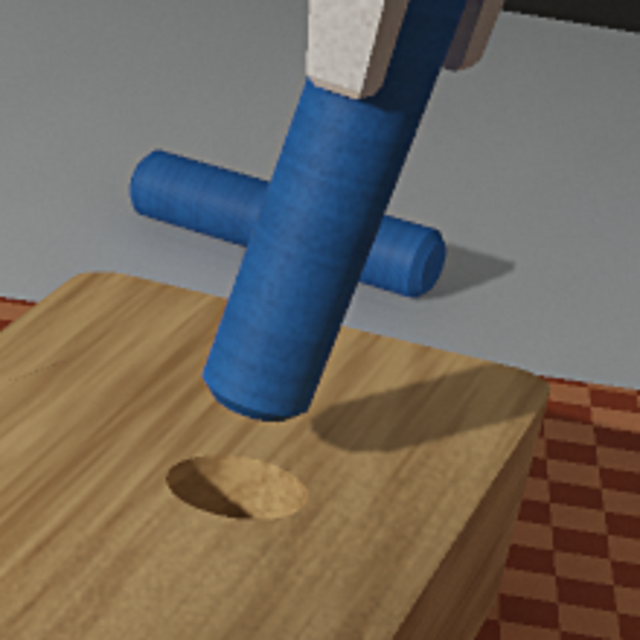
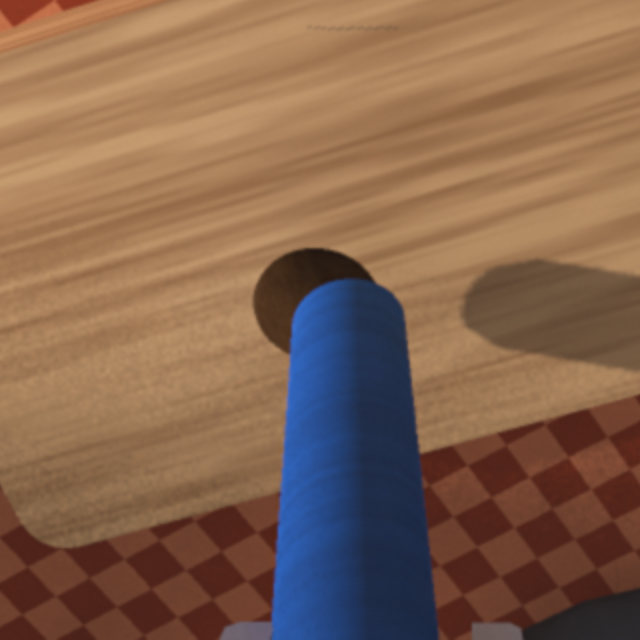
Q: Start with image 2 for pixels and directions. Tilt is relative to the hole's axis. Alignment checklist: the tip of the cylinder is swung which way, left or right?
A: left
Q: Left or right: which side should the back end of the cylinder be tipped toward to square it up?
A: Left
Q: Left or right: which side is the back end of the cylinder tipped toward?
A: Right
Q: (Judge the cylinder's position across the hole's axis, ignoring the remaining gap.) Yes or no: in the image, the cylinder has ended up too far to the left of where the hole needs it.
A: No
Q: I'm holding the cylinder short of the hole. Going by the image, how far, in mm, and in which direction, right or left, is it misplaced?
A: 4.6 mm, right
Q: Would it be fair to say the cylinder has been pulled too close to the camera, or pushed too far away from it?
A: pulled
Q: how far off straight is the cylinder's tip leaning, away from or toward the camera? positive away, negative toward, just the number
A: -4°
